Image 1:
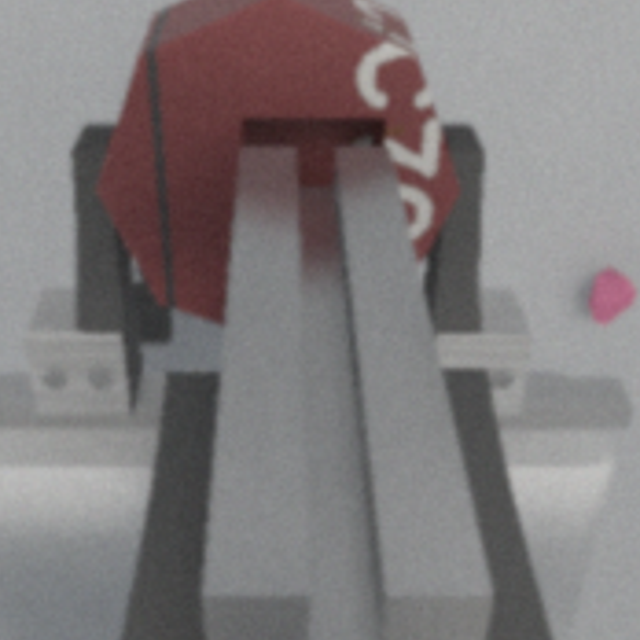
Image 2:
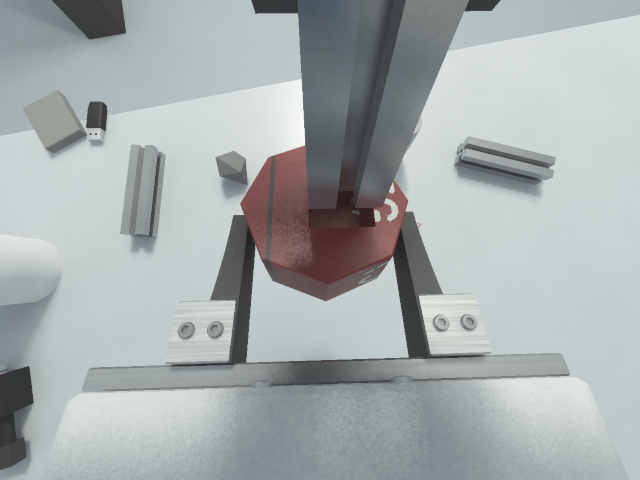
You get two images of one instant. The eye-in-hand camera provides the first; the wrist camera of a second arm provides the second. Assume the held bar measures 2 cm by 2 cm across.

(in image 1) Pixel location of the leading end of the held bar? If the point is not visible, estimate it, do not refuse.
(313, 217)
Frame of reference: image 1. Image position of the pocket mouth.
(312, 187)
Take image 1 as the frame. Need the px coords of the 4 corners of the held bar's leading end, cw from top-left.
(240, 147), (390, 147), (380, 281), (244, 281)
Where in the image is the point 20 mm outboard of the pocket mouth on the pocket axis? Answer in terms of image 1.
(316, 249)
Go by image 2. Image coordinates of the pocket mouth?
(340, 199)
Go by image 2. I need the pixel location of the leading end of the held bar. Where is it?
(343, 178)
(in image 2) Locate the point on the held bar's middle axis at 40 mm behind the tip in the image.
(366, 9)
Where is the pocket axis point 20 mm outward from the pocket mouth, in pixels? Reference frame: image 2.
(346, 154)
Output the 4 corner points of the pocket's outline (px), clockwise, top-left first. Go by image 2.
(307, 174), (368, 173), (375, 226), (308, 228)
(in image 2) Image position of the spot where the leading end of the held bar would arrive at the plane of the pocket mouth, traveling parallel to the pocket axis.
(340, 199)
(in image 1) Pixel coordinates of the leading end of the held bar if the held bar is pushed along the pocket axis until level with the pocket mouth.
(312, 187)
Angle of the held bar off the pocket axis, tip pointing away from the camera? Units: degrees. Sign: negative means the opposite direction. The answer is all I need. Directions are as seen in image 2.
0
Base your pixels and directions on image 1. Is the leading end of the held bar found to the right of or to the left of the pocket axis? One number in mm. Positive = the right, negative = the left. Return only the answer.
0.0
